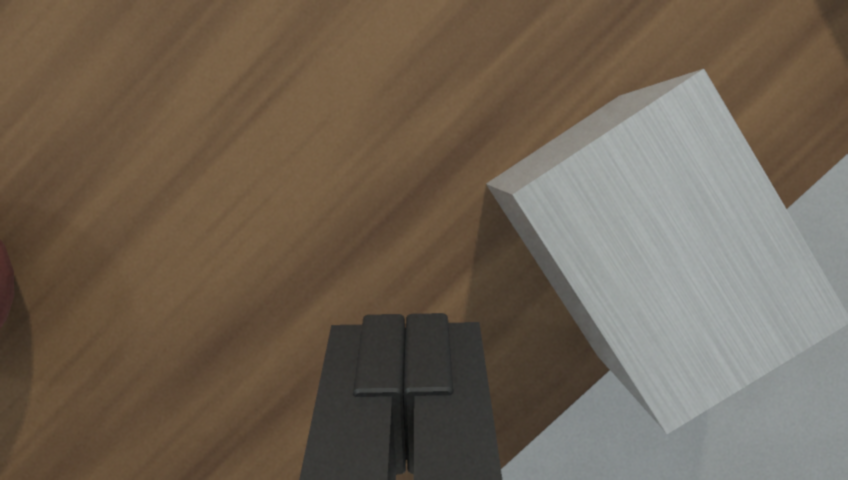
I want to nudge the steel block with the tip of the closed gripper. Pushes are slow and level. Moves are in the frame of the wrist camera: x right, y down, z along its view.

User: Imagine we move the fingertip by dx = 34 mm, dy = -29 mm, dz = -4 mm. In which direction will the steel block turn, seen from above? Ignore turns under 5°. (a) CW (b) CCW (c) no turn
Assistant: a

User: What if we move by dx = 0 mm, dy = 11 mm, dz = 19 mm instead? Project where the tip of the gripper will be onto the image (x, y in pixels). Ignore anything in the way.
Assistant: (409, 384)
